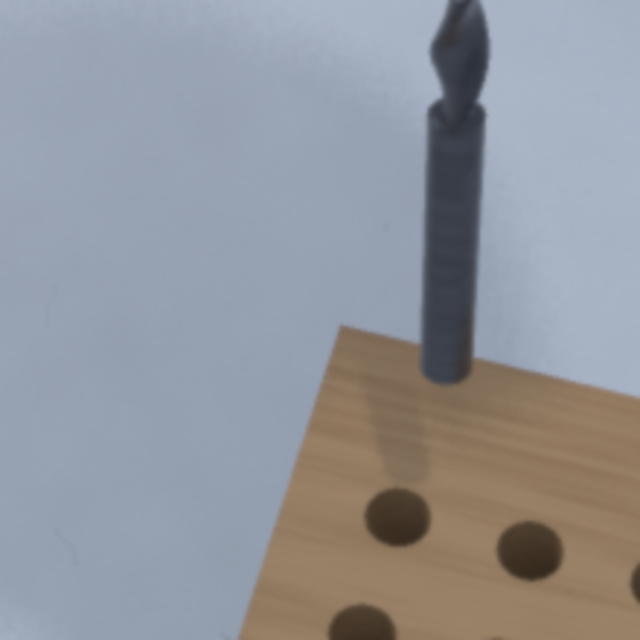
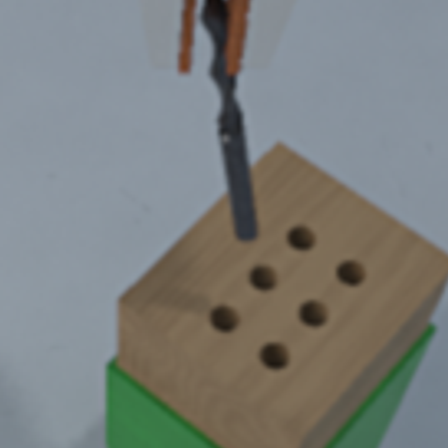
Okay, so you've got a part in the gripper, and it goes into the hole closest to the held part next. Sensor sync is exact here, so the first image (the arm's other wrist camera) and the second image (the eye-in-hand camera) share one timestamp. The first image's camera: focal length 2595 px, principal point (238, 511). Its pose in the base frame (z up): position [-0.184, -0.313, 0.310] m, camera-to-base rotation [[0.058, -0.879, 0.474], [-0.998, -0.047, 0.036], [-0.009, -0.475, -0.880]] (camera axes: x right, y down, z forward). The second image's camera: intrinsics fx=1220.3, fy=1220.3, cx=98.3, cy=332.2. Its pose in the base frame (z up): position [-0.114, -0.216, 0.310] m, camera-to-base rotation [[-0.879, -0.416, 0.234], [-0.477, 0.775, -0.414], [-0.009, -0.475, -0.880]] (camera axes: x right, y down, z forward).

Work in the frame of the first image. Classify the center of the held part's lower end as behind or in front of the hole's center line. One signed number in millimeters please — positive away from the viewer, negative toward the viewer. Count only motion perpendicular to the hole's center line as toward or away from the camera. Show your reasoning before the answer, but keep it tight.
The first image: bottom at (446, 369), hole at (397, 517)
The second image: bottom at (246, 233), hole at (224, 318)
Let g be the gap along the axis, d the offset away from the first image's camera, and s the offset to the right in the first image
s ≈ 2.5 mm
In the first image it looks 11.3 mm out along the axis: 0.48 g + 0.88 d - 0.01 s = 11.3
In the second image it looks 1.3 mm across the axis (right is positive): -0.93 d + 0.36 s = 1.3
Solving: g = 24.4 mm, d = -0.4 mm
So: -0.4
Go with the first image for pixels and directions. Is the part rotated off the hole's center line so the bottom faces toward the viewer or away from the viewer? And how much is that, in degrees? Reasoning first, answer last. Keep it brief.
Bottom at (446, 369)
30 mm back along its center line: (459, 60)
If it were straight, that would be at (474, 124)
The difference has a component of 67.7 px away from the viewer
At about 12.36 px/mm, that's 67.7 / 12.36 = 5.5 mm
Its upper end leans asin(5.5 / 30) = 11° that way, so its bottom points toward the viewer
So: toward, 11 degrees
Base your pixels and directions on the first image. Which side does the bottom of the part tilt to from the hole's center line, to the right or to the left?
right
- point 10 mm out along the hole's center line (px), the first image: (403, 457)
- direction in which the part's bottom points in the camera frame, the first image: [0.03, 0.63, 0.77]
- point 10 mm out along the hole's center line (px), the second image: (229, 290)
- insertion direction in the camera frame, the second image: [0.01, 0.48, 0.88]
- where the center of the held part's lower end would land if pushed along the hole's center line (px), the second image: (233, 309)
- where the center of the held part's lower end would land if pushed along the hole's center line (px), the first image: (427, 524)
